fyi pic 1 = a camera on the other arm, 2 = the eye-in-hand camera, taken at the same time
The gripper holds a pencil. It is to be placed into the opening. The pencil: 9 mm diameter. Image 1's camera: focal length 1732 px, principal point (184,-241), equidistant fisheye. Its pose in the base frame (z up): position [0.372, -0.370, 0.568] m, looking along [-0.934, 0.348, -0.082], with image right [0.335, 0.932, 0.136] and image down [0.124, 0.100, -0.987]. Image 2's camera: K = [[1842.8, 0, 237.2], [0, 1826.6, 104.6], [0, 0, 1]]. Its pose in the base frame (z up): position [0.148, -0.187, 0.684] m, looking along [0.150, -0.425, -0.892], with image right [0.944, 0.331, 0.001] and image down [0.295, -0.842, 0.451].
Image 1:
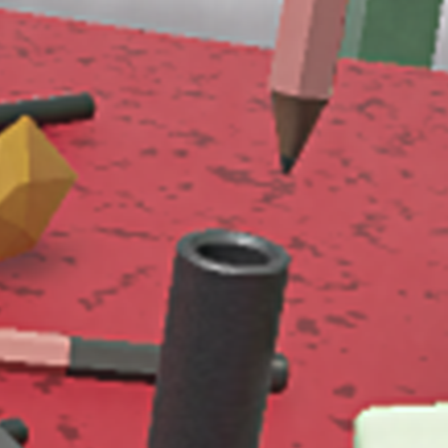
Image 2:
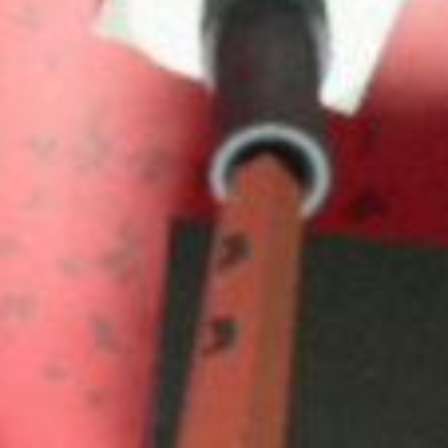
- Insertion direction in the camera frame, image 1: [-0.14, 0.99, 0.08]
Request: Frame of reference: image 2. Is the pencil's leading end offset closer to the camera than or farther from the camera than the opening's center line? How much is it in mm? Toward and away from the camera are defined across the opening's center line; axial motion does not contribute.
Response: Closer, 7 mm
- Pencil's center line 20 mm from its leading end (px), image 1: (313,18)
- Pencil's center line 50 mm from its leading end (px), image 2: (238,378)
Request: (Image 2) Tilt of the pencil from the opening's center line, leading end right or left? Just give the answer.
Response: Right
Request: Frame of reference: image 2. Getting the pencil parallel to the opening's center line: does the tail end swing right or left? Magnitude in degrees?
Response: Right, 4 degrees
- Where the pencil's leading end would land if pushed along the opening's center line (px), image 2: (266,122)
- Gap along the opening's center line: 9 mm
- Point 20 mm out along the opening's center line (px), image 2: (273,265)
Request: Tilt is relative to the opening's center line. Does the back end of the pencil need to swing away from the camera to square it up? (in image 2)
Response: Yes
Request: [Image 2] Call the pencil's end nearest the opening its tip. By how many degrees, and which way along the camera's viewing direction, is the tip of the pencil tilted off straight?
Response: 6° away from the camera
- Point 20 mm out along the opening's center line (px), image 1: (257,94)
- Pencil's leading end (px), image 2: (268,158)
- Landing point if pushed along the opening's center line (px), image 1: (275,240)
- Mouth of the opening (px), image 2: (270,177)
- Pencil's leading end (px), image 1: (285,175)
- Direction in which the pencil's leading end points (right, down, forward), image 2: [0.07, -0.36, 0.93]
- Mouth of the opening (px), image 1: (234,249)
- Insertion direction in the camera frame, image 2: [0.00, -0.45, 0.89]
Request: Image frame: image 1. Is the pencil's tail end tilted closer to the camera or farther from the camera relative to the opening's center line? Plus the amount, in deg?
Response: Farther, 7 degrees
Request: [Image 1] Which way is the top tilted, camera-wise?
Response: Away from the camera.
